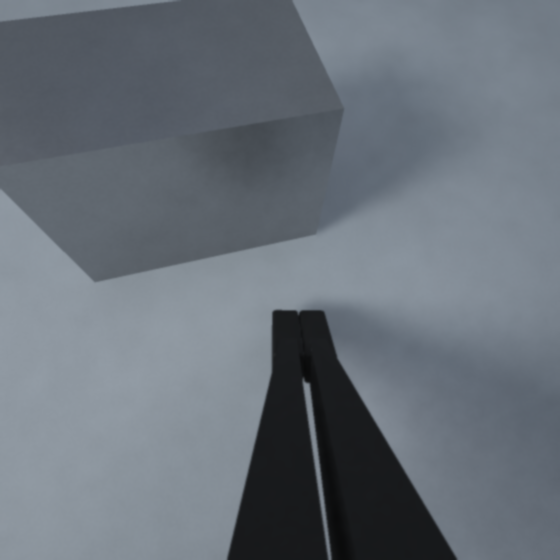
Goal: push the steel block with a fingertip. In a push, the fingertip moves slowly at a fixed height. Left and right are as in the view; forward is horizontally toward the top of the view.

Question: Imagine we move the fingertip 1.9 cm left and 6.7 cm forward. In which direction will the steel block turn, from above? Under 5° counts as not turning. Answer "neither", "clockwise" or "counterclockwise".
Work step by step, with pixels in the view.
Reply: The push goes from [297, 322] to [248, 171].
In the view, it goes mostly up.
The center of mass is at [183, 146]. Projected to the push's height, it's at [194, 189].
The push's line passes right of the center of mass.
Pushing up, right of the center of mass, turns it counterclockwise.
Answer: counterclockwise

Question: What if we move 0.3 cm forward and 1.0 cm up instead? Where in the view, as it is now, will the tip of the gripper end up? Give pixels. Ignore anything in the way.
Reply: [301, 304]
